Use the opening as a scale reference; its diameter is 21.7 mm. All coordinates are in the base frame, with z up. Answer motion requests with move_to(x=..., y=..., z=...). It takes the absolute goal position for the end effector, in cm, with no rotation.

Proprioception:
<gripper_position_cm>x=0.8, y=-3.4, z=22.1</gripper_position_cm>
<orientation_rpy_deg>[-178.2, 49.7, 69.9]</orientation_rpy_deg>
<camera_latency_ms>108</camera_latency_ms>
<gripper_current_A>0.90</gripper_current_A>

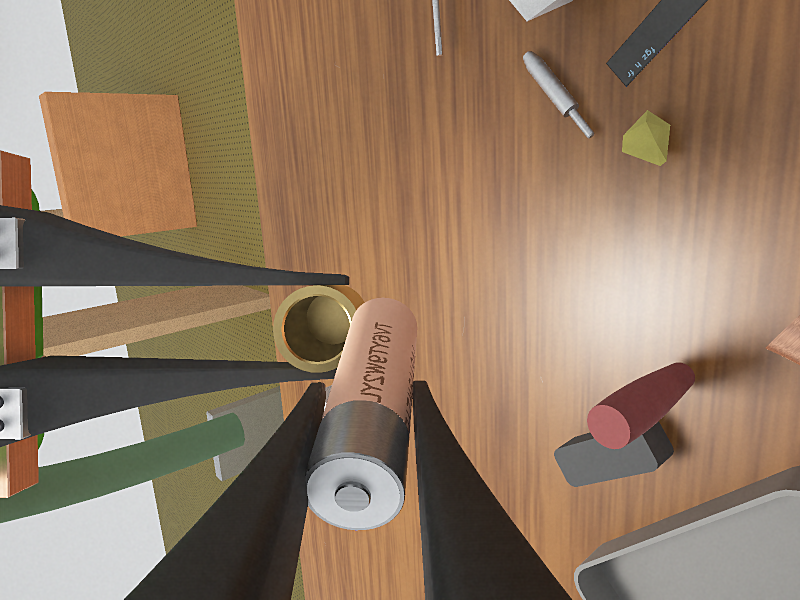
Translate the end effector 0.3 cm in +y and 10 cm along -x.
move_to(x=-9.2, y=-3.1, z=22.1)
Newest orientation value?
[-178.2, 49.7, 69.9]
